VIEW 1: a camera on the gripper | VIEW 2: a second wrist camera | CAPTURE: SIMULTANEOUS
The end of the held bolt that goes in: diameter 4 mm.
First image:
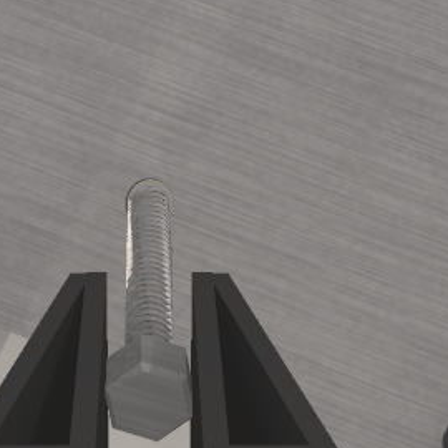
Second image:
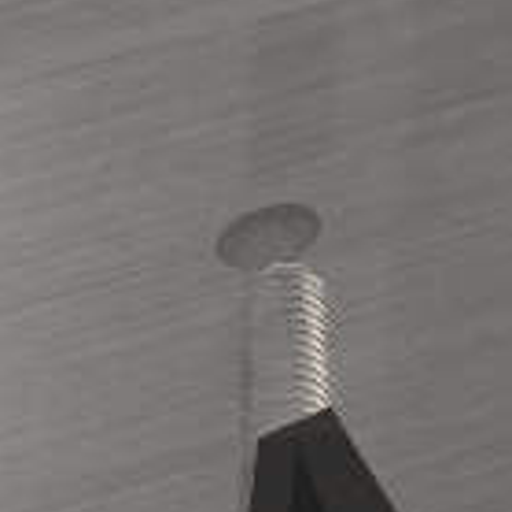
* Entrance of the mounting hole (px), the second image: (268,237)
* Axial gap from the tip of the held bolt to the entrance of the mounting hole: 3 mm
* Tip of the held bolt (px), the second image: (287,299)
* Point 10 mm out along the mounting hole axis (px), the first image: (148,203)
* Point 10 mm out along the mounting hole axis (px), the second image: (331,442)
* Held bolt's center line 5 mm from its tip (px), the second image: (287,365)
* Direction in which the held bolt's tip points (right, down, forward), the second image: [0.00, -0.30, 0.95]
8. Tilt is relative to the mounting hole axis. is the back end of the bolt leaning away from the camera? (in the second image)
no
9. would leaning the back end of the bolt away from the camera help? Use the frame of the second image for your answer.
yes
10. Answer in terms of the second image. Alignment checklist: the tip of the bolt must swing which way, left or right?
left
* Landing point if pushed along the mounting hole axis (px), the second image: (268,237)
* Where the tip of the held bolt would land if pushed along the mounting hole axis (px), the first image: (149,203)
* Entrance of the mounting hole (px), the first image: (149,203)
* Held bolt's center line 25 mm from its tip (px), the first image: (149,376)
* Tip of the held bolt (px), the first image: (149,203)
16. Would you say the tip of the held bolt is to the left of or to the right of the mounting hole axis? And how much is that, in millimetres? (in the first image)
0 mm
